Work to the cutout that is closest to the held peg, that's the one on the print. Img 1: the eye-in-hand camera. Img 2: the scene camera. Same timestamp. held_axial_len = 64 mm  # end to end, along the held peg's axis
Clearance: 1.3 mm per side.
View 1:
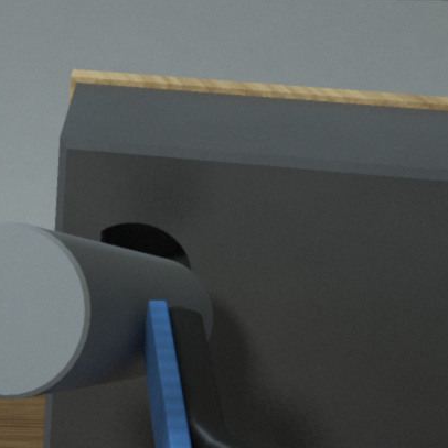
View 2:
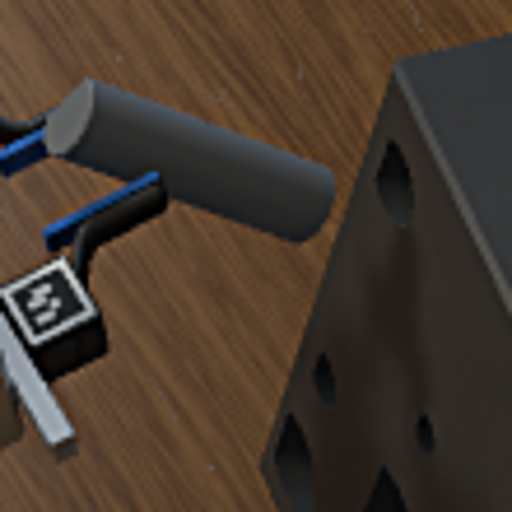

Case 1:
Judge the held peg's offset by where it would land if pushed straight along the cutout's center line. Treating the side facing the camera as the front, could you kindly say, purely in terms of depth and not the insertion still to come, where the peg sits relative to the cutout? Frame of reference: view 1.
In front of it

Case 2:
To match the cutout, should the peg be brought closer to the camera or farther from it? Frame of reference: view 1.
Farther

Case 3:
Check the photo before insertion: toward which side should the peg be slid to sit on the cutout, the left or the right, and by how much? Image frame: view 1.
The left, 4.2 mm

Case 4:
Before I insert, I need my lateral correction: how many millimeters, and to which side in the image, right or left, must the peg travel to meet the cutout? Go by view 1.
4.2 mm, left

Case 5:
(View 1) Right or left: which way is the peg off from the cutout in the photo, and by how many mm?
Right, 4.2 mm

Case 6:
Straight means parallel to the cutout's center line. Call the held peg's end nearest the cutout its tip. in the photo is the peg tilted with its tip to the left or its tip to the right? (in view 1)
right

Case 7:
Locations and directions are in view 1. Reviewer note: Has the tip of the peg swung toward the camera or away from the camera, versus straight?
The tip has swung 29° away from the camera.

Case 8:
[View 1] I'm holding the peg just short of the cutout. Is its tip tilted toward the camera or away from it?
Away from the camera.

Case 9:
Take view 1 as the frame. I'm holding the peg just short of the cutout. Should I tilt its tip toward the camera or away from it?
Toward the camera.
